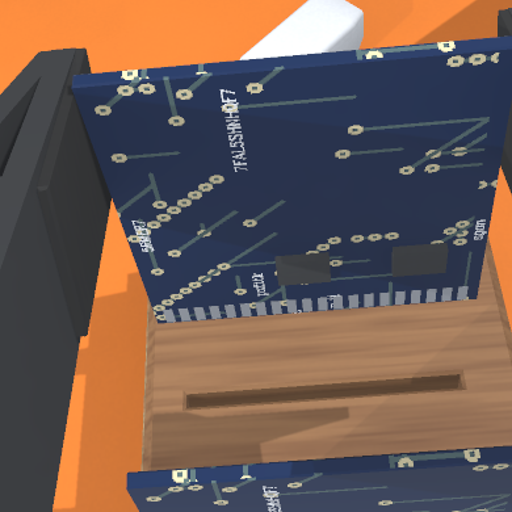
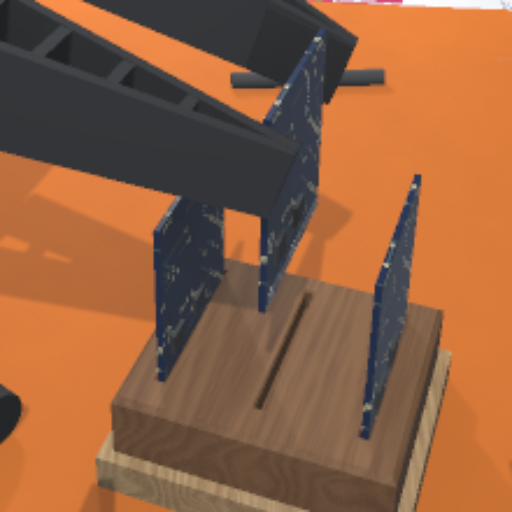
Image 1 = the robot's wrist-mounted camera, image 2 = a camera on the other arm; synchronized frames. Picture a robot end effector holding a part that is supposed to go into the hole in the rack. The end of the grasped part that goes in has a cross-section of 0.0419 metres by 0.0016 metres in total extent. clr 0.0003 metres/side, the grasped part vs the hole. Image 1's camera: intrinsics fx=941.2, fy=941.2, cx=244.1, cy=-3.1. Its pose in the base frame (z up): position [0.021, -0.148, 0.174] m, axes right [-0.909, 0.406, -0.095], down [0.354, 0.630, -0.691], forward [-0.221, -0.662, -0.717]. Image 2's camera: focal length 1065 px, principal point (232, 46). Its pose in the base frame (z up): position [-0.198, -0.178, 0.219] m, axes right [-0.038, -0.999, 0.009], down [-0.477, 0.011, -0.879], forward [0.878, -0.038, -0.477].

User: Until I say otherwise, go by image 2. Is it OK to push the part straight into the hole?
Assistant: Yes. It's lined up and straight, so guide it straight in.
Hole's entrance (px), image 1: (323, 389)
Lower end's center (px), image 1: (315, 306)
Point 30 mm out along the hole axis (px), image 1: (315, 299)
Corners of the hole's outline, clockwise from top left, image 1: (186, 393), (460, 372), (462, 386), (186, 406)
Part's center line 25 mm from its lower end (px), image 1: (306, 205)
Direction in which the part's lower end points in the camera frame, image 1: [0.10, 0.69, 0.72]
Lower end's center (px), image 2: (289, 255)
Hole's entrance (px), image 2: (286, 345)
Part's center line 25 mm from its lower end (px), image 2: (293, 168)
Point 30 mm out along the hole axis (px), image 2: (290, 251)
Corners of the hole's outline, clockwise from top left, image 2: (306, 290), (313, 292), (263, 409), (255, 406)
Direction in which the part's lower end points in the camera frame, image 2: [-0.01, 0.88, 0.48]
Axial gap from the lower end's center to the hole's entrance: 28.5 mm
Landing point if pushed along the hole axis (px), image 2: (285, 345)
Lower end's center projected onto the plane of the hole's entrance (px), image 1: (323, 391)
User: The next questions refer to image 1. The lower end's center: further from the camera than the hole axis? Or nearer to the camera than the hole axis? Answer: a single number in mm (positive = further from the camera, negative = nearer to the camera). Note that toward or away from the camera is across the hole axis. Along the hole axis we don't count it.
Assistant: -0.2
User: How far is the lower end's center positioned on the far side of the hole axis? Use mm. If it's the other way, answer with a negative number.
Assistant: -0.2
